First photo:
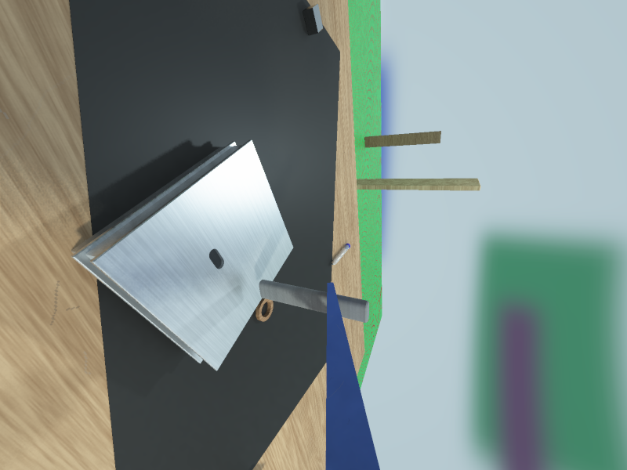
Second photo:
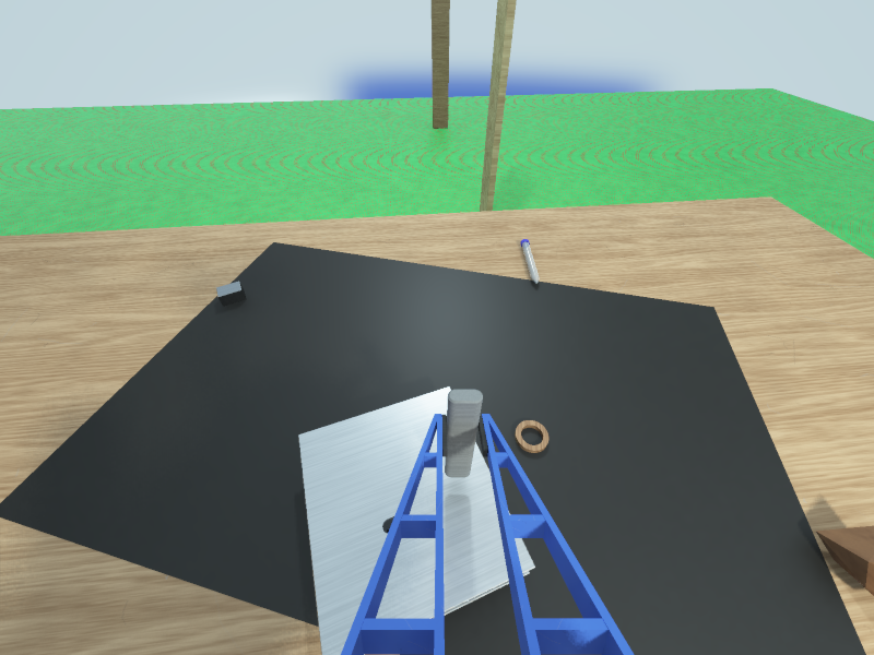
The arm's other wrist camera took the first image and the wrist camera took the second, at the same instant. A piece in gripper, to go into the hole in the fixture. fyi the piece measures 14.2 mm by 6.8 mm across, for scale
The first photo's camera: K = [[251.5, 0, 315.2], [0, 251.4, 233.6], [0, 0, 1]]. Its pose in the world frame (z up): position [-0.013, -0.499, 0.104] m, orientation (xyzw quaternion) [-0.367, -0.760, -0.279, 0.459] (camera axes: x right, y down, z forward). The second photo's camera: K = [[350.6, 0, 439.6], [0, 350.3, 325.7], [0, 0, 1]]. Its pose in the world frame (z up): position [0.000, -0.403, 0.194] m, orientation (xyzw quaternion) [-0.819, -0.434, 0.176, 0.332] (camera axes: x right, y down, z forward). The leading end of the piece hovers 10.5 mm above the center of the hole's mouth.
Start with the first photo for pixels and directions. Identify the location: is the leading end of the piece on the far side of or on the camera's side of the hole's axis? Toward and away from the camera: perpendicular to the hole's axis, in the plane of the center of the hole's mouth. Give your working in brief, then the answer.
The first photo: tip at [262, 288], hole at [216, 259]
The second photo: tip at [457, 471], hole at [396, 523]
Let g be the gap along the axis, d the offset away from the first photo's camera, and s the offset downward in the first photo
s ≈ 12.8 mm
In the first photo it looks 34.0 mm out along the axis: 0.7 g + 0.71 d - 0.04 s = 34.0
In the second photo it looks 39.5 mm across the axis (right is positive): 0.86 d + 0.5 s = 39.5
Solving: g = 10.3 mm, d = 38.5 mm
Answer: Far side
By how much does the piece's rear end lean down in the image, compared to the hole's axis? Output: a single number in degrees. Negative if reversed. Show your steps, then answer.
Tip at [262, 288]
50 mm back along its center line: [326, 302]
If it were straight, that would be at [326, 302]
The difference has a component of 0.1 px down in the image
At about 1.64 px/mm, that's 0.1 / 1.64 = 0.1 mm
Its rear end leans asin(0.1 / 50) = 0° that way
Answer: 0
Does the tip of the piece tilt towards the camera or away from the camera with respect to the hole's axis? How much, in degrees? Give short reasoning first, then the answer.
If it were straight, the piece would be seen about 55° from end-on
It's seen about 56° from end-on
Its rear end leans 56 - 55 = 1° away from the camera, so its tip points towards the camera
Answer: Towards, 1 degree
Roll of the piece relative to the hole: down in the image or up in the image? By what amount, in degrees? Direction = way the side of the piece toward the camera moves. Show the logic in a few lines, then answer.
Across its tip, its midline runs from [260, 280] to [263, 296]
Matched to the hole, that would run from [258, 283] to [265, 293]
So it's rolled about 21° up in the image
Answer: Up, 21 degrees
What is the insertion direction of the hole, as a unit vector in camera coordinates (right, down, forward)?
[-0.90, -0.09, 0.42]
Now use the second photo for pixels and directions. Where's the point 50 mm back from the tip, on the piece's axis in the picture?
[462, 427]
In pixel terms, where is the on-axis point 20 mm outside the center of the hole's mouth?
[392, 511]
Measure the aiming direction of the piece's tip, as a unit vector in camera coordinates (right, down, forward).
[-0.01, 0.70, 0.71]
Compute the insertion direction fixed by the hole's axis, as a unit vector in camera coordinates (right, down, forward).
[0.00, 0.70, 0.72]
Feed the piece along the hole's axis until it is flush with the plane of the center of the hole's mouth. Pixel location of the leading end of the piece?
[456, 478]
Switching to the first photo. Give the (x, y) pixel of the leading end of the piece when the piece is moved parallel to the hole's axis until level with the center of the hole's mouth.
[250, 285]
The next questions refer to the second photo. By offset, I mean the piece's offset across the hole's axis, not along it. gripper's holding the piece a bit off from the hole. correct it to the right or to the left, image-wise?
to the left
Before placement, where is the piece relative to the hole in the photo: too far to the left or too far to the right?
It's too far to the right.
